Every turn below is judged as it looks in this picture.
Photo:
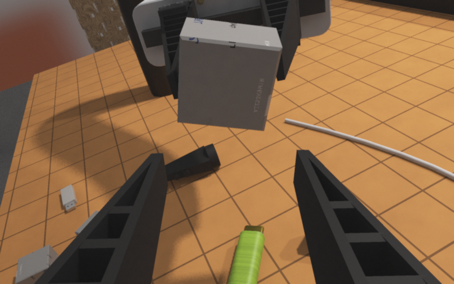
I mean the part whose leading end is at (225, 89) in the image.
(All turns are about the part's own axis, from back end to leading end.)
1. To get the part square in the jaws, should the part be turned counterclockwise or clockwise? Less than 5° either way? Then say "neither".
Counterclockwise
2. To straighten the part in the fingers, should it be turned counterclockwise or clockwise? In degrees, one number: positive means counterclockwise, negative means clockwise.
18
